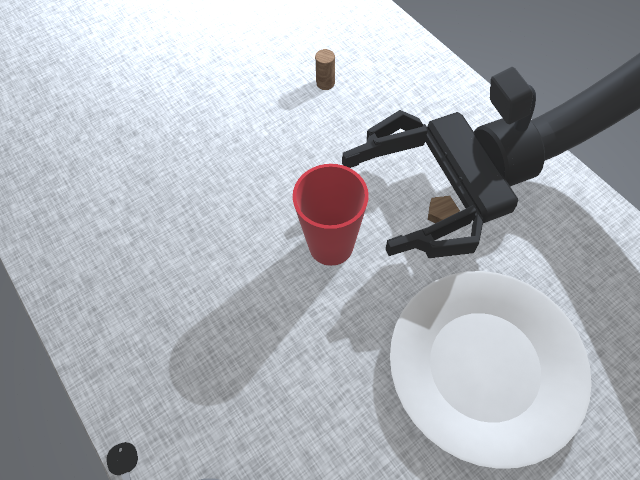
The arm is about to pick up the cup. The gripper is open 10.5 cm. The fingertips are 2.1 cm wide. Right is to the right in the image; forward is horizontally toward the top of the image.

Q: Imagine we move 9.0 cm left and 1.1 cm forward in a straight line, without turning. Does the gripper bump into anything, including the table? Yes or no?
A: Yes
